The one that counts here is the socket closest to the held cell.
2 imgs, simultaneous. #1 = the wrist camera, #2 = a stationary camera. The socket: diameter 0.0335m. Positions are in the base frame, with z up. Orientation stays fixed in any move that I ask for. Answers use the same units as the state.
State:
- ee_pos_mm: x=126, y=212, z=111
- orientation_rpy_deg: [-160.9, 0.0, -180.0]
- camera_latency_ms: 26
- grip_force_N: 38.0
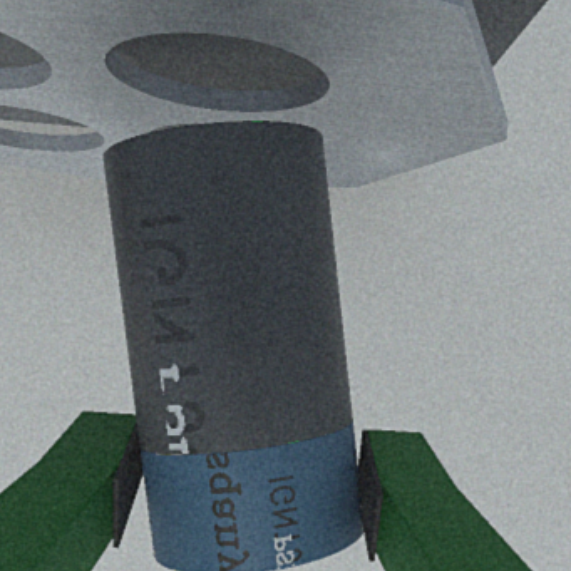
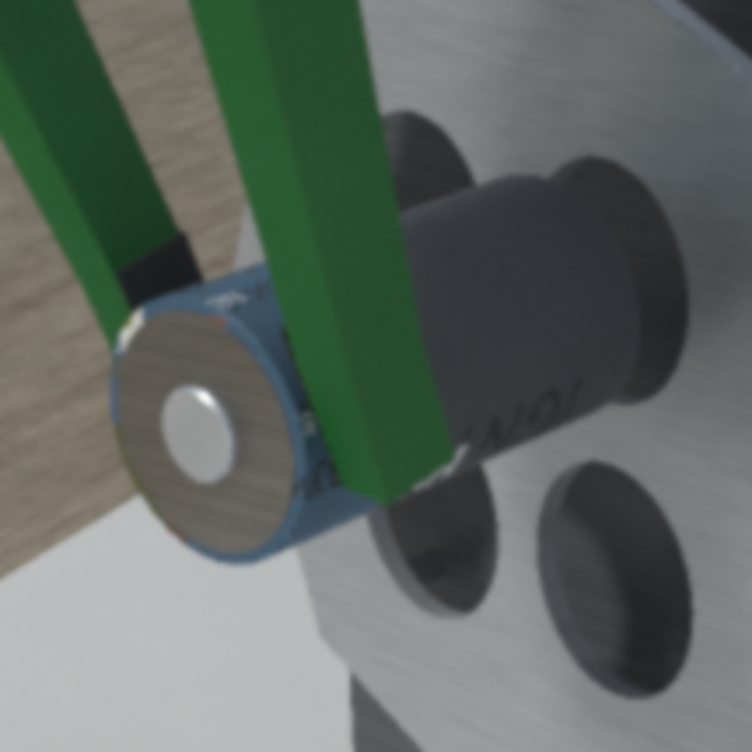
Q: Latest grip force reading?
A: 38.0 N
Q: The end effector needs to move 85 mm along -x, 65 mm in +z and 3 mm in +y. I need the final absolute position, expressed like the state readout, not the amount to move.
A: x=41, y=215, z=176
